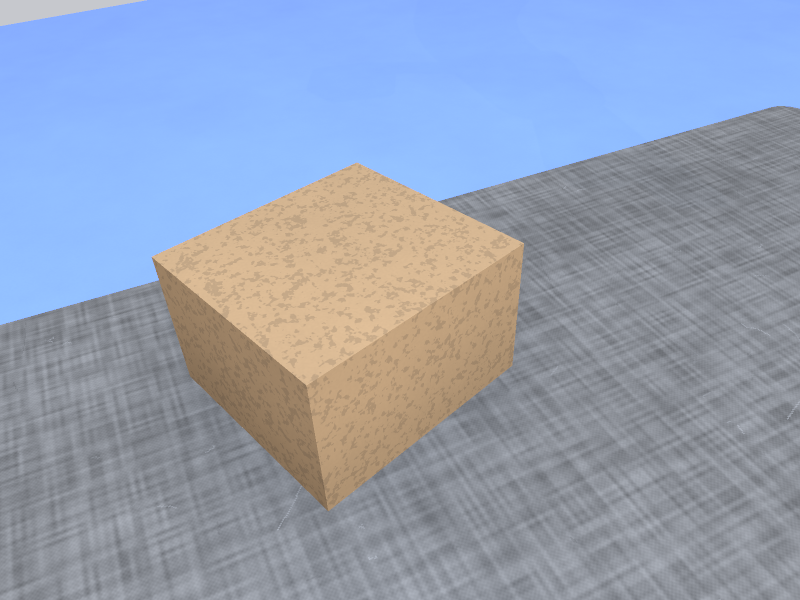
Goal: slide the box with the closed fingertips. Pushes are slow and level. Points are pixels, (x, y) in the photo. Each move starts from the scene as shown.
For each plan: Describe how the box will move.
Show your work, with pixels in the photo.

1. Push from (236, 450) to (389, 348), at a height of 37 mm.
Center of mass: (344, 314)
Looking along the push, its line passes 31 mm right of the center of mass.
Pushing on the right turns it counterclockwise.
Answer: It slides, and turns counterclockwise by about 30° (seen from above).

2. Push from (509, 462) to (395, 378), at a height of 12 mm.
Center of mass: (344, 314)
The line of the push goes through the center of mass.
That leaves almost no lever to turn it.
Answer: It slides along with almost no turn.

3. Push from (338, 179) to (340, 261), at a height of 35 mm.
Center of mass: (344, 314)
The line of the push goes through the center of mass.
The fingertip meets that side 39° from head-on, so it slides along it, and the force ends up left of the center of mass.
That turns it clockwise.
Answer: It slides, and turns clockwise by about 10° (seen from above).

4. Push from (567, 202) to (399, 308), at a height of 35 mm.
Center of mass: (344, 314)
Looking along the push, its line passes 20 mm left of the center of mass.
Pushing on the left turns it clockwise.
Answer: It slides, and turns clockwise by about 30° (seen from above).

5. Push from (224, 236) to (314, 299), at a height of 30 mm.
Center of mass: (344, 314)
Looking along the push, its line passes 6 mm right of the center of mass.
Pushing on the right turns it counterclockwise.
Answer: It slides, and turns counterclockwise by about 5° (seen from above).
